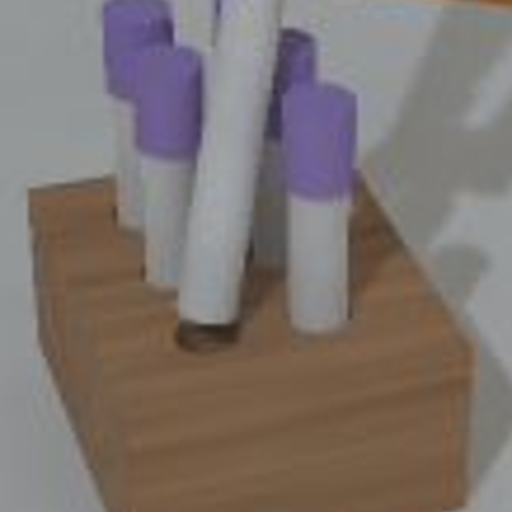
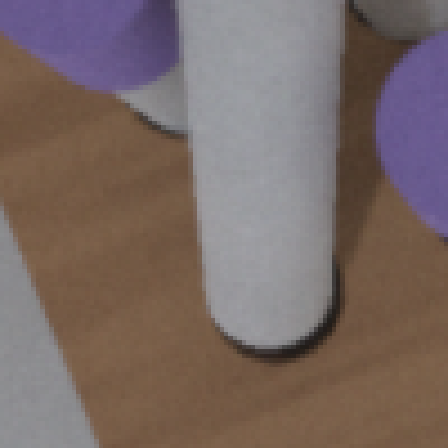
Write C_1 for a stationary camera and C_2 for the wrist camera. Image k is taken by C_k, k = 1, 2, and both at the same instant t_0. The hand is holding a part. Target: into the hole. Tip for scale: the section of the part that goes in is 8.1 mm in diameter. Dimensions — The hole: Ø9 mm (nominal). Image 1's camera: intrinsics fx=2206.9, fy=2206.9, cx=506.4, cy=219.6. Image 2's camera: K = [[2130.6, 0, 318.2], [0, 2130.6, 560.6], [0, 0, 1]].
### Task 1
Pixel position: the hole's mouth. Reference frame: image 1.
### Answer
[206, 333]
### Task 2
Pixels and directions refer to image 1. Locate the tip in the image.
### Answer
[205, 316]
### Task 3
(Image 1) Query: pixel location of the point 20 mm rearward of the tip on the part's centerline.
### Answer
[227, 174]
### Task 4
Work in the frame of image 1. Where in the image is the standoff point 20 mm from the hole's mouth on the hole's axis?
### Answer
[203, 211]
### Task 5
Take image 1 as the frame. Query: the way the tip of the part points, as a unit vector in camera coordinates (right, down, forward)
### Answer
[-0.17, 0.96, 0.22]
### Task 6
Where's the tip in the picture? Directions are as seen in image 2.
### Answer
[268, 294]
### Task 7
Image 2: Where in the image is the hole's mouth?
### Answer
[276, 292]
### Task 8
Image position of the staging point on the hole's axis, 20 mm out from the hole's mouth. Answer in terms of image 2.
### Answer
[225, 270]
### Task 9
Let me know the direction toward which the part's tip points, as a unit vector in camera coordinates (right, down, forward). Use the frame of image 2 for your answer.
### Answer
[-0.01, 0.28, 0.96]
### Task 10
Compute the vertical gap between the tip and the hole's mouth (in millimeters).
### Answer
3
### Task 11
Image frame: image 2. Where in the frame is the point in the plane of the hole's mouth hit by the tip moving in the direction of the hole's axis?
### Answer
[275, 297]
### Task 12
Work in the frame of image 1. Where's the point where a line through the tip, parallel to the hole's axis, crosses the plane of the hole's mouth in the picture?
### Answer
[205, 335]
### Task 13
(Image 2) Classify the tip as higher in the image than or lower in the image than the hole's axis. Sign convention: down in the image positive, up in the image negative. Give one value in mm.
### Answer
0
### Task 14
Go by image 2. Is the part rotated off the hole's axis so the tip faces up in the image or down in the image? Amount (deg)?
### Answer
19.7° down
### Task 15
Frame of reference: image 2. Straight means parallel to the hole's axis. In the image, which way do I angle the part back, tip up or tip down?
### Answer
Tip up
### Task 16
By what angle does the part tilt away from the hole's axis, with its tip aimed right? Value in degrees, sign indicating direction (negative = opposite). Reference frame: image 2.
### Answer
-7.4
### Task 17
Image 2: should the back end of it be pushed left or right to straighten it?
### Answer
left
